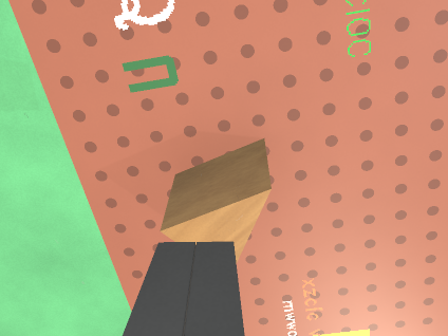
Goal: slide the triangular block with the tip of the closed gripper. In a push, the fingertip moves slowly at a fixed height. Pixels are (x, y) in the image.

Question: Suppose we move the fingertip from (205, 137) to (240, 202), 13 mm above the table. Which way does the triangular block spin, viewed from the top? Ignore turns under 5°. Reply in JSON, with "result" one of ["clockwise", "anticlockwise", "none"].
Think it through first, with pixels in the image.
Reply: In the image, it goes mostly down.
The center of mass is at (221, 203). Projected to the push's height, it's at (222, 192).
The push's line passes right of the center of mass.
Pushing down, right of the center of mass, turns it clockwise.
Answer: {"result": "clockwise"}
